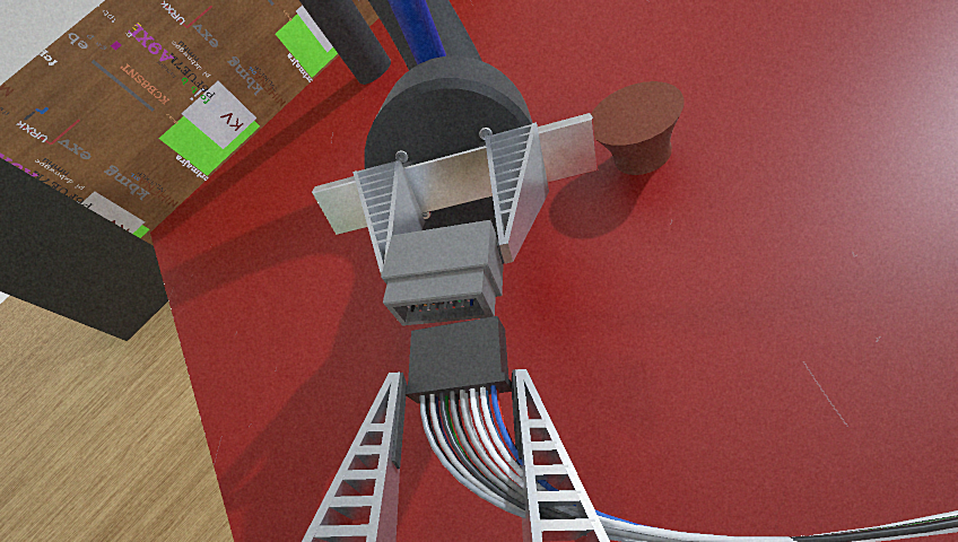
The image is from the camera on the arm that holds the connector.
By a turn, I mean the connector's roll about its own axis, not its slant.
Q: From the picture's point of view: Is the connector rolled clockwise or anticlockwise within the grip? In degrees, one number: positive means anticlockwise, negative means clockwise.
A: 16.8
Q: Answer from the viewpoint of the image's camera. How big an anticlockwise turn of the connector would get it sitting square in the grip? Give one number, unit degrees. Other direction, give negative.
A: -16.8
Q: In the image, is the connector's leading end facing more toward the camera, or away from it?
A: Away
